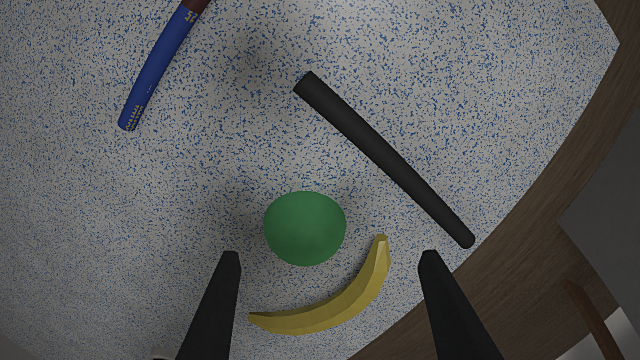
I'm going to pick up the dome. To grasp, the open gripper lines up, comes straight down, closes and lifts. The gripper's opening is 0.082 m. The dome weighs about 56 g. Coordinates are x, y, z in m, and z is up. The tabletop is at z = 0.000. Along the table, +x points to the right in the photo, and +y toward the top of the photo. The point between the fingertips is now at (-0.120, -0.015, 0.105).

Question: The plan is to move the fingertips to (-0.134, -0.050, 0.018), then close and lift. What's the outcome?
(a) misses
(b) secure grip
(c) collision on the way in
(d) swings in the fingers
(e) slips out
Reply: e
